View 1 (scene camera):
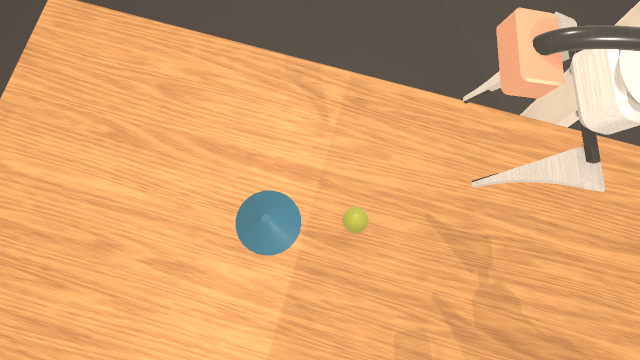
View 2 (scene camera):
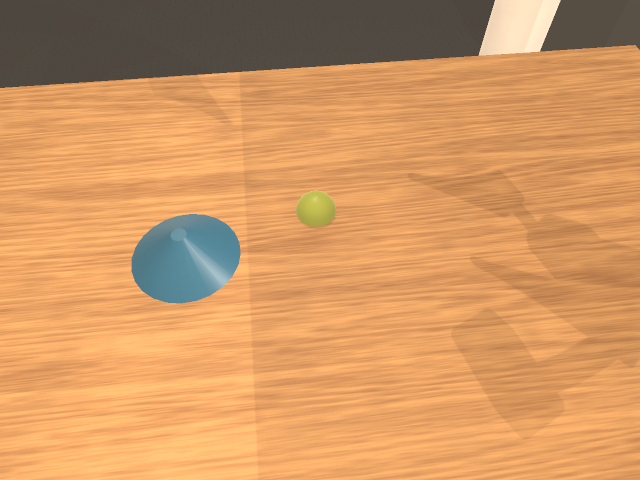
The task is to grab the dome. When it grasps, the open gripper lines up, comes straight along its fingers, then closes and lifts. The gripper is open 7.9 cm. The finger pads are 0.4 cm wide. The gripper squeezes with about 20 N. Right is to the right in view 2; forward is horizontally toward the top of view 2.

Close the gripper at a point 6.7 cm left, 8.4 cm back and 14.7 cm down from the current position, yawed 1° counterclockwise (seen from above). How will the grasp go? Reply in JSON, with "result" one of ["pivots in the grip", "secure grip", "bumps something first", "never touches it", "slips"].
{"result": "slips"}
